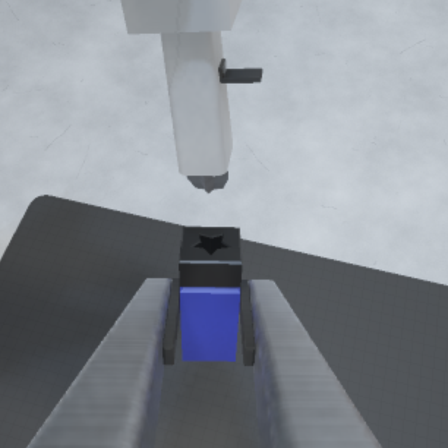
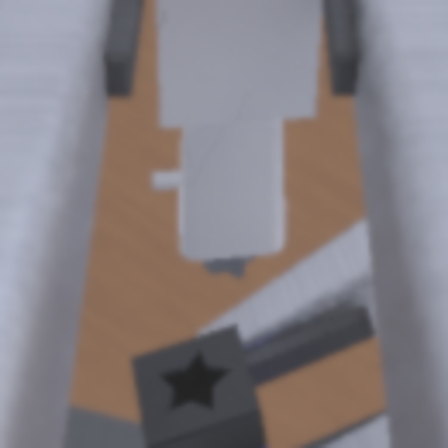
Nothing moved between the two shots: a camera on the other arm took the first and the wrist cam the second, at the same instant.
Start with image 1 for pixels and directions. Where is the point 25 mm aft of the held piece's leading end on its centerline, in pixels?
[192, 37]
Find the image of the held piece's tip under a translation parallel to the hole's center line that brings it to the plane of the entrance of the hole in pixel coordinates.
[209, 261]
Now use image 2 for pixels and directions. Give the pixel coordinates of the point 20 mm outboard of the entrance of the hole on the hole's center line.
[168, 258]
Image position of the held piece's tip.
[230, 261]
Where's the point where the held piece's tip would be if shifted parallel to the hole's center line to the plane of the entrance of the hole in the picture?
[248, 366]
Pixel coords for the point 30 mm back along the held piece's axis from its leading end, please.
[233, 58]
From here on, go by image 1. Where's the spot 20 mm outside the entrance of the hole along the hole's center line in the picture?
[212, 155]
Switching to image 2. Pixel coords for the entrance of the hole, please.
[193, 381]
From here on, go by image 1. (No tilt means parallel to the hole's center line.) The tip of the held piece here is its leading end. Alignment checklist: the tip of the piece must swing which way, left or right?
left
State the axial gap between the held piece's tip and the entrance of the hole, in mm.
17.2 mm
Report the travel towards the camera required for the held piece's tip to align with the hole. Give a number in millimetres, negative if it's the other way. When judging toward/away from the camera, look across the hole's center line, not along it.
-6.6
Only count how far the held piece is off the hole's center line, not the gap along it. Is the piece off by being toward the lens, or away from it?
Toward the lens, 6.6 mm.
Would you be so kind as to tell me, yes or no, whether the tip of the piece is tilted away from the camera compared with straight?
Yes
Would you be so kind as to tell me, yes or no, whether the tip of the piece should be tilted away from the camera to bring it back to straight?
No
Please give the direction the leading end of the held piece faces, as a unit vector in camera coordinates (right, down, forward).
[0.07, 0.71, 0.70]
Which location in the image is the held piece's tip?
[210, 185]
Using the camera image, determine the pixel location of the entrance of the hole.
[211, 242]
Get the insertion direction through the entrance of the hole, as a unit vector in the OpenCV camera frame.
[-0.04, 0.78, 0.62]
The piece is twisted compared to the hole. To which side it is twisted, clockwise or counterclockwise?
Clockwise
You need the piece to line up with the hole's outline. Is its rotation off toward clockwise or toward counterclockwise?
It's off toward clockwise.
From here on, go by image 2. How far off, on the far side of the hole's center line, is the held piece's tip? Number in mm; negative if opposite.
0.0
